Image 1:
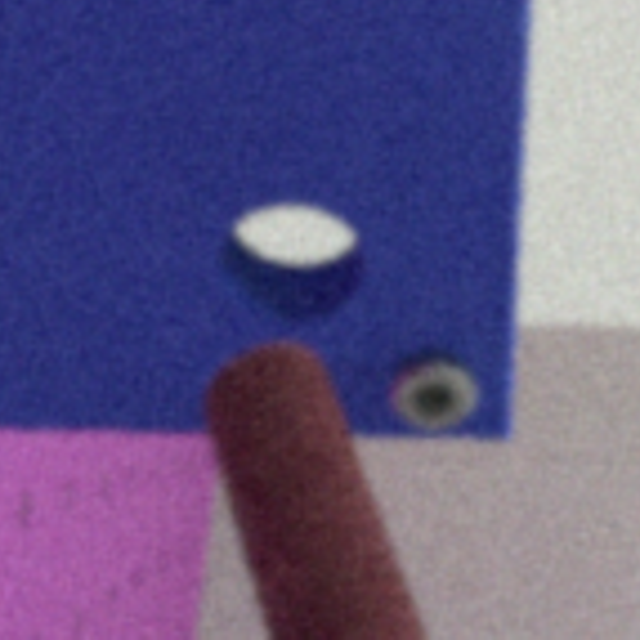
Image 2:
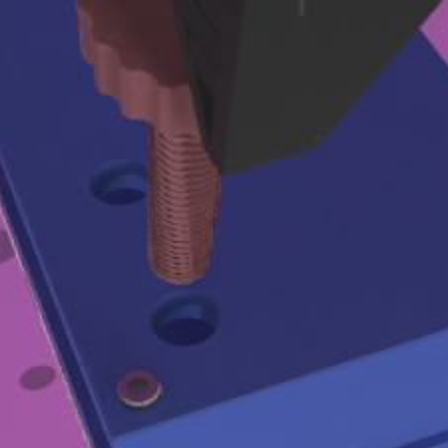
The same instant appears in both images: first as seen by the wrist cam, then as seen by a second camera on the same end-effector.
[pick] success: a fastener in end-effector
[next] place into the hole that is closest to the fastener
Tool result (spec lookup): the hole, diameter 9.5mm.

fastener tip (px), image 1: [263, 389]
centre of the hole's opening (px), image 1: [292, 265]
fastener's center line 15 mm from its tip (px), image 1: [333, 595]
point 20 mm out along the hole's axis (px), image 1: [266, 511]
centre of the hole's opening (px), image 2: [184, 318]
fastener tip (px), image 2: [178, 256]
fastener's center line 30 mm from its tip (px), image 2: [189, 127]
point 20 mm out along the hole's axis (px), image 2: [176, 208]
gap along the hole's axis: 11.0 mm
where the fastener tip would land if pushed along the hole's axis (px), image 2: [183, 312]
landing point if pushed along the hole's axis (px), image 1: [278, 264]
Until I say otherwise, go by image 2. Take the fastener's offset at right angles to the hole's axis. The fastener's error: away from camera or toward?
Away from the camera.
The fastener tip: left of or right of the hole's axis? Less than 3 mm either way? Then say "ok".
ok
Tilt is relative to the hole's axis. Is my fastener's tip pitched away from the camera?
Yes.
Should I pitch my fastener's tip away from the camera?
No.
